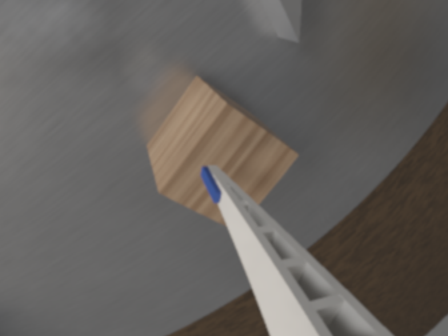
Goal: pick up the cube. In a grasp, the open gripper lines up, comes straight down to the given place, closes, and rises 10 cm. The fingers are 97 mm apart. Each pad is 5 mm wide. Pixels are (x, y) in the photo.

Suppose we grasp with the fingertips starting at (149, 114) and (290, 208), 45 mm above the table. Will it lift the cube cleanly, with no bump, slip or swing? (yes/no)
yes
